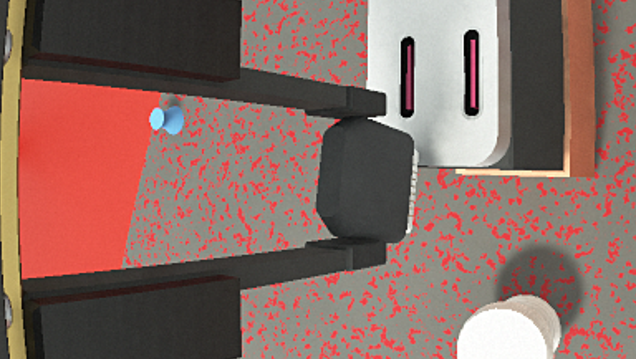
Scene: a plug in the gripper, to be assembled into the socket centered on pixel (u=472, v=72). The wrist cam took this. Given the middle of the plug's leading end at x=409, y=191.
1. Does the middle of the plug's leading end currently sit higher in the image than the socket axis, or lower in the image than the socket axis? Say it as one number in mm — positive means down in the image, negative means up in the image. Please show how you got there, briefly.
Leading end at x=409, y=191, socket at x=472, y=72
Gap along the axis ≈ 3.4 mm
Pushed straight in, it lands at x=415, y=190
Its miss has a component of 126.0 px down in the image
Scale that way ≈ 3.65 px/mm
Offset = 126.0 / 3.65 = 34.5 mm
Answer: 34.5
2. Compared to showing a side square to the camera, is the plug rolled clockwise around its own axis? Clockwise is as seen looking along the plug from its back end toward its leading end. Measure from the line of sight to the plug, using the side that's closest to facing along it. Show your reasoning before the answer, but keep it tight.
Across its leading end, its midline runs from x=405, y=232 to x=412, y=149
Square to the camera, that would run from x=399, y=231 to x=419, y=150
So it's rolled about 11° counterclockwise
Answer: no
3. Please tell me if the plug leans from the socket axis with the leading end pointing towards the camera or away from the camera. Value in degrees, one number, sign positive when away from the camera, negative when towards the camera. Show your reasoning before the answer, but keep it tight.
If it were straight, the plug would be seen about 30° from end-on
It's seen about 35° from end-on
Its back end leans 35 - 30 = 5° away from the camera, so its leading end points towards the camera
Answer: -5
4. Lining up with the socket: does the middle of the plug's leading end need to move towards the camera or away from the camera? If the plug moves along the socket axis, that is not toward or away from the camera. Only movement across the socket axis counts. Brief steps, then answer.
Leading end at x=409, y=191, socket at x=472, y=72
Gap along the axis ≈ 3.4 mm
Pushed straight in, it lands at x=415, y=190
Its miss has a component of 39.1 px away from the camera
Scale that way ≈ 3.24 px/mm
Offset = 39.1 / 3.24 = 12.1 mm
Answer: towards
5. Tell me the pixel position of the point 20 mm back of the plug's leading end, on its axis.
x=365, y=179
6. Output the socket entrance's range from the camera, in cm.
15.8 cm
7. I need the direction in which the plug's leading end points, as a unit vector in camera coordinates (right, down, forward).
[0.67, 0.15, 0.73]
